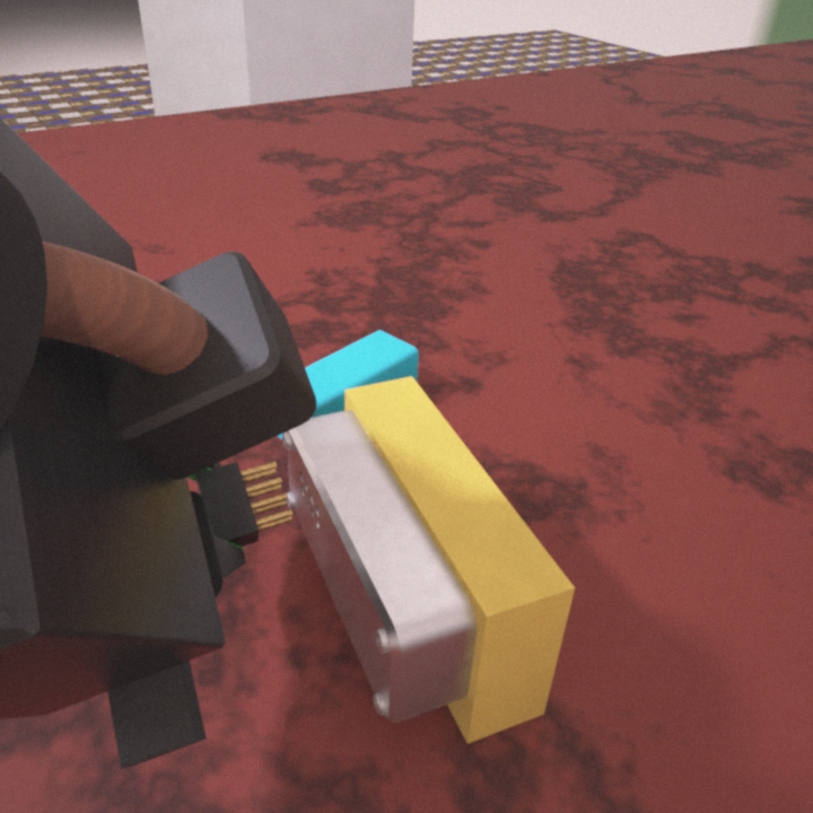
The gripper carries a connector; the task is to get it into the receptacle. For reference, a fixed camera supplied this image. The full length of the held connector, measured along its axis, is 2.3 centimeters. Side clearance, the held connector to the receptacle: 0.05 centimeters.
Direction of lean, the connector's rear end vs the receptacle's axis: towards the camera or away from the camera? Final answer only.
Away
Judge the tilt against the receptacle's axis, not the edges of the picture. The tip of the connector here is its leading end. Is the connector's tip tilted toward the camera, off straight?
Yes.
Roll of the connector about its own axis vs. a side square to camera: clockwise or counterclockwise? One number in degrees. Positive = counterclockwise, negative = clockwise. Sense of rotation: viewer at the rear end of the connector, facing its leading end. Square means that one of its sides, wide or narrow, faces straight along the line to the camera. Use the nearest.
+18.2
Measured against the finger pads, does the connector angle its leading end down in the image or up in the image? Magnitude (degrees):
Up, 2.0 deg
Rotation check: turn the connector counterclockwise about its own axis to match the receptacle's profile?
Yes
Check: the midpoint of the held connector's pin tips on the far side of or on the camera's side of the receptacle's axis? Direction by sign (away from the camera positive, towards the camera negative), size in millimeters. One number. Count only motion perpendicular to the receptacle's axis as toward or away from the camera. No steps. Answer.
+7.3
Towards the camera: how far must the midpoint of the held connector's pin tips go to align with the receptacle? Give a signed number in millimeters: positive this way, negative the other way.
+7.3
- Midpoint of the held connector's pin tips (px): [283, 491]
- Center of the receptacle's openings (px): [309, 500]
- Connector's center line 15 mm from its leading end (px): [232, 506]
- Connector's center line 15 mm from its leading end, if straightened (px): [232, 503]
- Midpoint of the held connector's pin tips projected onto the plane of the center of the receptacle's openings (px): [301, 486]
